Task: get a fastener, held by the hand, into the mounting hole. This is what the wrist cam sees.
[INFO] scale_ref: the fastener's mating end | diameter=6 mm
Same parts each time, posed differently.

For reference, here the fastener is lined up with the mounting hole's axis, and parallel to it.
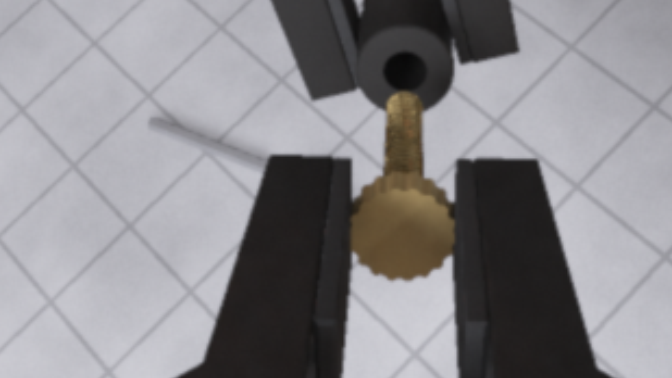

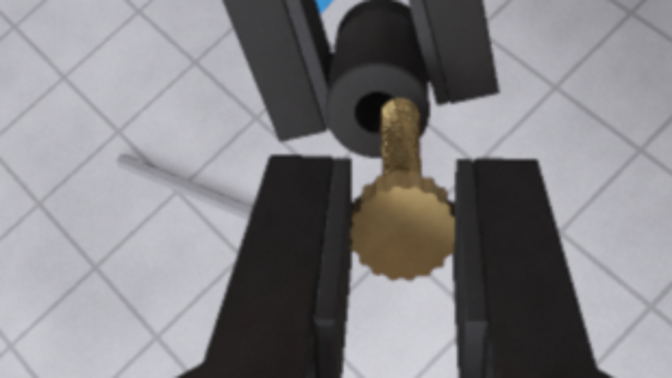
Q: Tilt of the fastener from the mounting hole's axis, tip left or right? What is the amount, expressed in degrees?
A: 1° left

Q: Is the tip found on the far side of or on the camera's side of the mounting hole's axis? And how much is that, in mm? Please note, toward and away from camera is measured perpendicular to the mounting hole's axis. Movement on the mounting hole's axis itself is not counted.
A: 0.0 mm

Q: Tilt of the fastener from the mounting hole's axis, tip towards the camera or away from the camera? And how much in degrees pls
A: 0°
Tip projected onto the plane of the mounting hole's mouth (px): [400, 113]

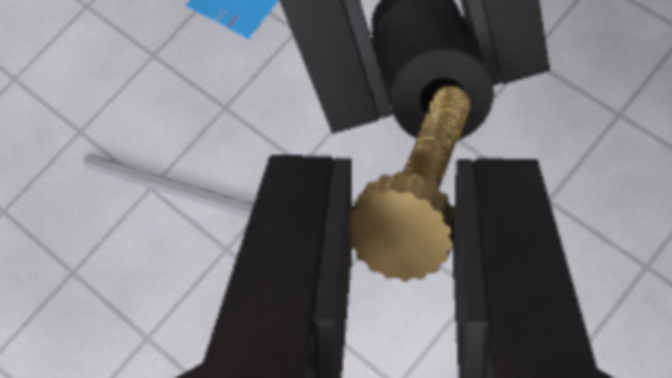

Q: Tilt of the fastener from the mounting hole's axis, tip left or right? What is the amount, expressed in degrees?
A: 19° right

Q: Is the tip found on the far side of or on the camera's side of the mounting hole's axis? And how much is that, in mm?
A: 0.5 mm to the far side
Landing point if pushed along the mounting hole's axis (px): [450, 98]

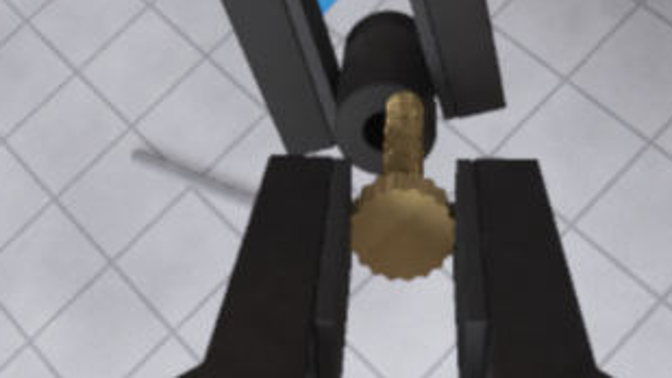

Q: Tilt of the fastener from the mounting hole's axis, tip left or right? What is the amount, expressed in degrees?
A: 0°

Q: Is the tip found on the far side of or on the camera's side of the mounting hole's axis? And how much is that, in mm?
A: 4.6 mm to the camera's side

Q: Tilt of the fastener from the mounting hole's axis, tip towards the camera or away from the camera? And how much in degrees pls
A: 0°
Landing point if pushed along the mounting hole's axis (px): [404, 106]

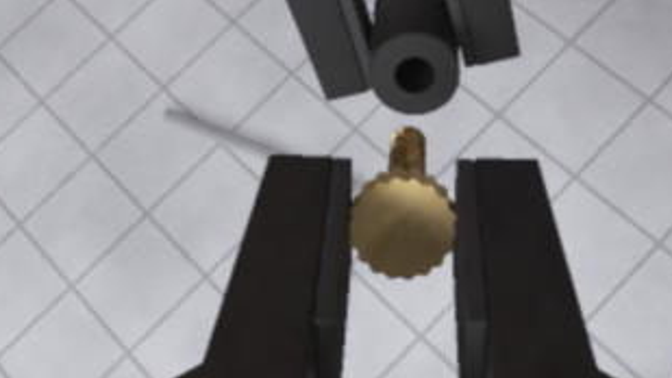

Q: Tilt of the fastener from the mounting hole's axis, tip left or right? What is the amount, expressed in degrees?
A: 1° right

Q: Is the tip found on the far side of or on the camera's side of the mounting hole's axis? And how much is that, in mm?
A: 1.7 mm to the camera's side

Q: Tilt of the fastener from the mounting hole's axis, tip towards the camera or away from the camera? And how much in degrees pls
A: 11° away
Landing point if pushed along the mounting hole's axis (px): [409, 66]

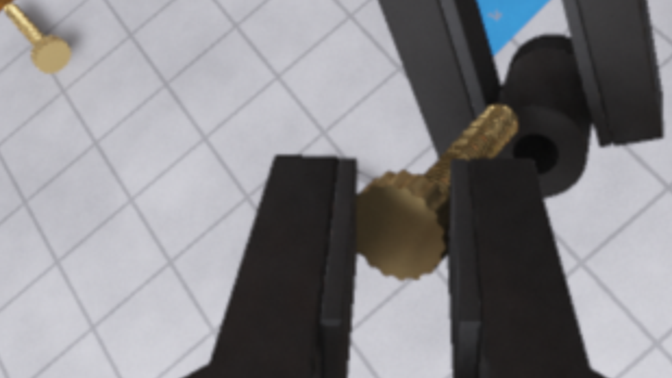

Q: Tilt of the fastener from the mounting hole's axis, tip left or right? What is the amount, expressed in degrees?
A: 14° right

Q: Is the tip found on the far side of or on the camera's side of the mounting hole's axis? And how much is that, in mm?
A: 5.9 mm to the camera's side
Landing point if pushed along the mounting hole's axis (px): [503, 112]

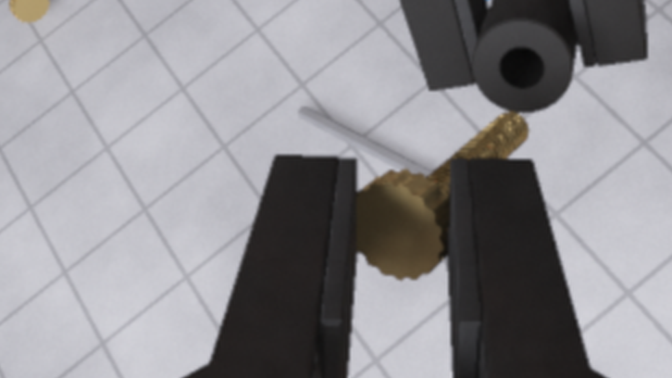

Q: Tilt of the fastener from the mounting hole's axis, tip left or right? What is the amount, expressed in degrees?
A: 17° right

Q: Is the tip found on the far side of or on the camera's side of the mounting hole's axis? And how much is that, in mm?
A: 5.3 mm to the far side
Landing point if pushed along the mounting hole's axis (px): [520, 97]

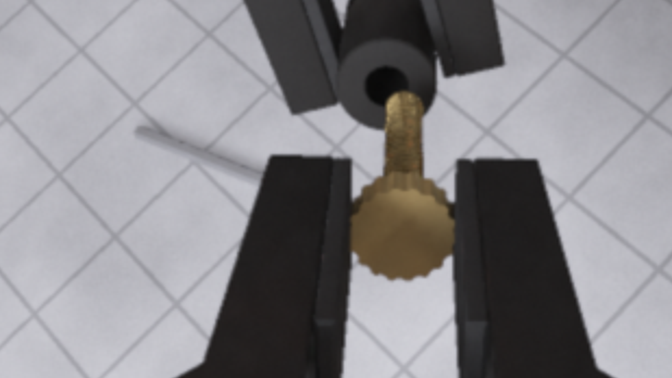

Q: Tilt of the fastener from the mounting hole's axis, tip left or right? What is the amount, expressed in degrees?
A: 0°

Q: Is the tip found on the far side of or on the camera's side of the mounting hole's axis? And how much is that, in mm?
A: 0.2 mm to the far side

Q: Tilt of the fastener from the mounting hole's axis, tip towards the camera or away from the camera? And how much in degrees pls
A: 0°
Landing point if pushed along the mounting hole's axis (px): [404, 88]
